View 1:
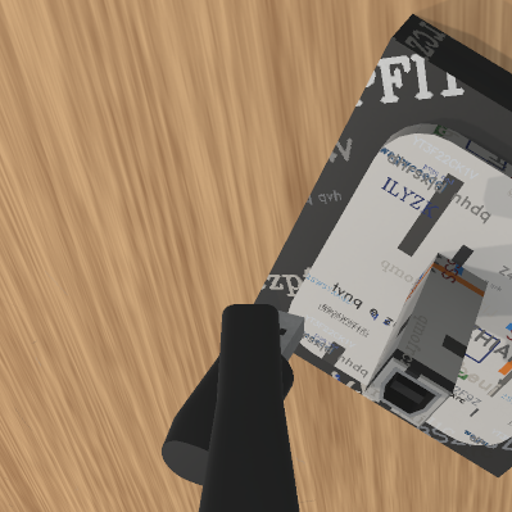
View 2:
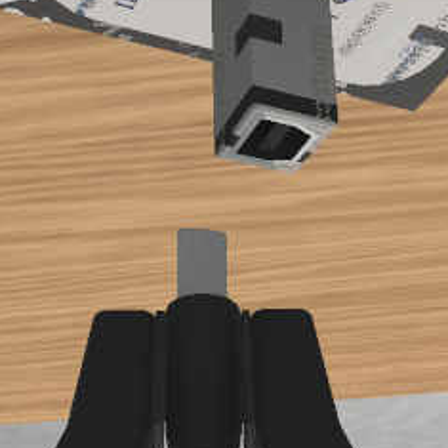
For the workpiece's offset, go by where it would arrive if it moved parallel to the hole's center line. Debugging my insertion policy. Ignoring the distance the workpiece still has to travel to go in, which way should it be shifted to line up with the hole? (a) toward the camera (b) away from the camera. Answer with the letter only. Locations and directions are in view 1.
b
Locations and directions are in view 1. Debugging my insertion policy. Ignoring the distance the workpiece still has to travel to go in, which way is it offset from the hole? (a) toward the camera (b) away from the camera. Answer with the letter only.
a
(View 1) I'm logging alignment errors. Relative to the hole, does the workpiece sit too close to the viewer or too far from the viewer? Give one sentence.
It sits too close to the viewer.
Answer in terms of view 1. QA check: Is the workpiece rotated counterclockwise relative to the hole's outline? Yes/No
Yes
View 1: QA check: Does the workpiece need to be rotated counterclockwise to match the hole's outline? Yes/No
No
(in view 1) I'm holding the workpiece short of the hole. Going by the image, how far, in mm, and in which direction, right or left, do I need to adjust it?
26.2 mm, right
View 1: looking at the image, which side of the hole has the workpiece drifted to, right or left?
left
